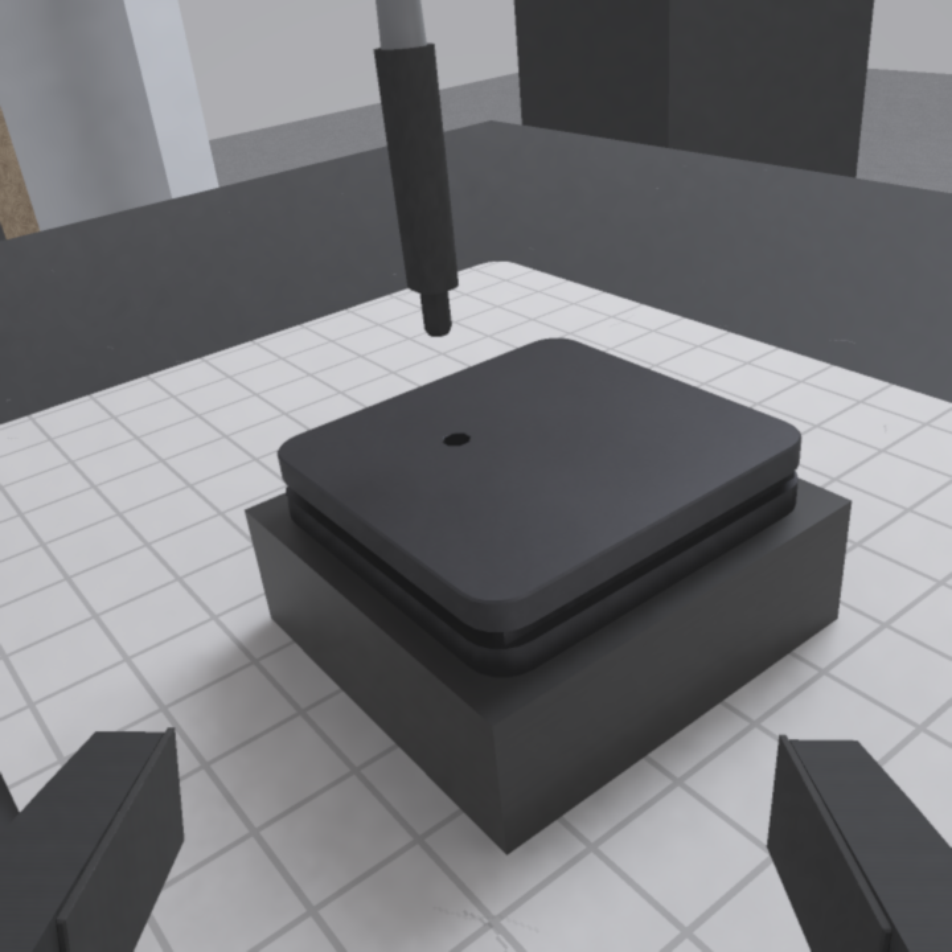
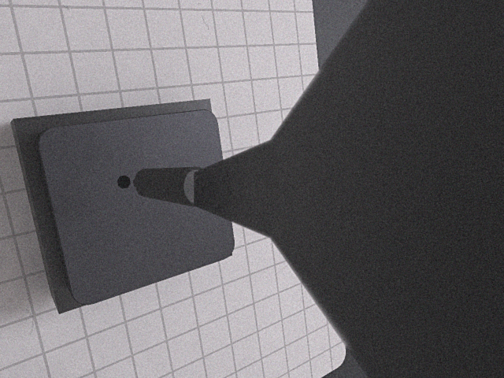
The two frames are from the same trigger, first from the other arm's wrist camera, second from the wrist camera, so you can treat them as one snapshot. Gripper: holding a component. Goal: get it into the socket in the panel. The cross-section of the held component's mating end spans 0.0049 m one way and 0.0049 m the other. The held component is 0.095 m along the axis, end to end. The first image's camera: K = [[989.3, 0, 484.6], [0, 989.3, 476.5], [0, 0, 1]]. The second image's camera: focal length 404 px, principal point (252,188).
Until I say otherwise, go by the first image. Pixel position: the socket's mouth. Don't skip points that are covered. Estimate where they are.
(456,439)

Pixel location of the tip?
(439,333)

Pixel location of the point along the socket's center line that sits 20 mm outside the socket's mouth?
(445,344)

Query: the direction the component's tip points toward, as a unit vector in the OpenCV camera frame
[0.10, 0.88, 0.46]

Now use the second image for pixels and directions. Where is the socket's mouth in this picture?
(123,182)

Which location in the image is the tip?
(138,182)

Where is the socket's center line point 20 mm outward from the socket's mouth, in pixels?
(138,185)

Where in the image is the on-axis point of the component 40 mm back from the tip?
(182,185)

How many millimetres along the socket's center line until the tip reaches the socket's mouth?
21.7 mm

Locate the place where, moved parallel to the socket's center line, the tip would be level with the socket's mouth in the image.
(122,178)

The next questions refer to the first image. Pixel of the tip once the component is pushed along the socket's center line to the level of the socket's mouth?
(451,436)

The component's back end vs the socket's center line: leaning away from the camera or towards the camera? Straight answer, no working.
Away

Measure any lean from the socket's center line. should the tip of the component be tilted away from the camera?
yes

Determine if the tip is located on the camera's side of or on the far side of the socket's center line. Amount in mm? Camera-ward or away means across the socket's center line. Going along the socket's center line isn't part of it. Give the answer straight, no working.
Far side, 1.3 mm

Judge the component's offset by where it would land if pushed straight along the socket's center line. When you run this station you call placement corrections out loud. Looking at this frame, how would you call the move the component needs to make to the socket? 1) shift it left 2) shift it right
2

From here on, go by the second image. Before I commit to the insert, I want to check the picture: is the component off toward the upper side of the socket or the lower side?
It's off toward the upper side in the picture.

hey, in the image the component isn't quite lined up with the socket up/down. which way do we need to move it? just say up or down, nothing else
down
